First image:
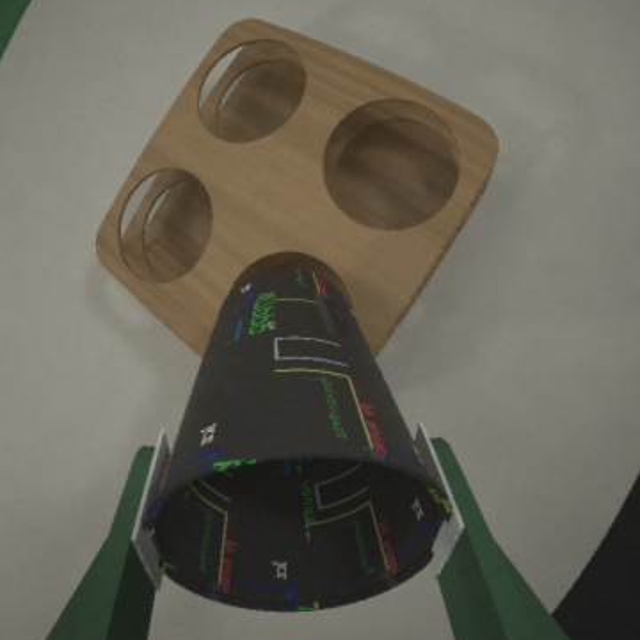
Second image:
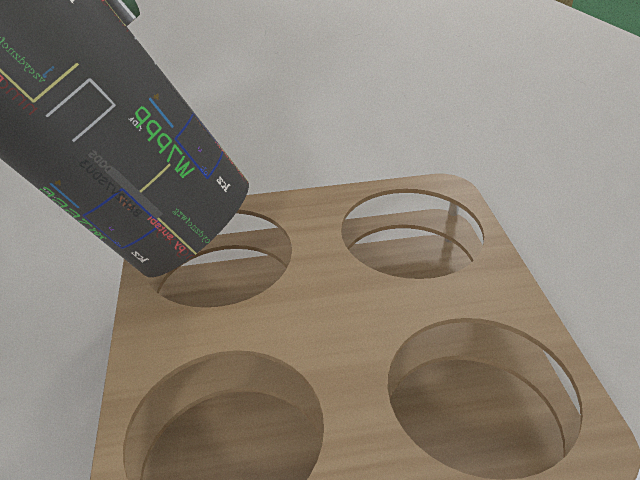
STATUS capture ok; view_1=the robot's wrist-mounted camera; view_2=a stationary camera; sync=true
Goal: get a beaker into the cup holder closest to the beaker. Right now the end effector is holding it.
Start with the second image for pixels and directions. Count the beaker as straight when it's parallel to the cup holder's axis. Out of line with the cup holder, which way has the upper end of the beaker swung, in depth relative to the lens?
Away from the lens
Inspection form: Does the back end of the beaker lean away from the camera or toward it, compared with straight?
The back end leans 17° away from the camera.
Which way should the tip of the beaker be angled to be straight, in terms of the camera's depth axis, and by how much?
Away from the camera, 17°
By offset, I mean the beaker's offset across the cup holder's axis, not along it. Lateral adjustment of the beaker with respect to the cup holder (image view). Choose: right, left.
Right
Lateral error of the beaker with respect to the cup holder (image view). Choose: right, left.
Left
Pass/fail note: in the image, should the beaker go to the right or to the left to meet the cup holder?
To the right
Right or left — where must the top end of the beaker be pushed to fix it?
It must be pushed to the right.
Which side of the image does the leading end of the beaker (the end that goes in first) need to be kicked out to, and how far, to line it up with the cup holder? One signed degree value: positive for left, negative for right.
31°
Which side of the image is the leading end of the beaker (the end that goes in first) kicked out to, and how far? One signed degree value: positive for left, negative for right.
-31°
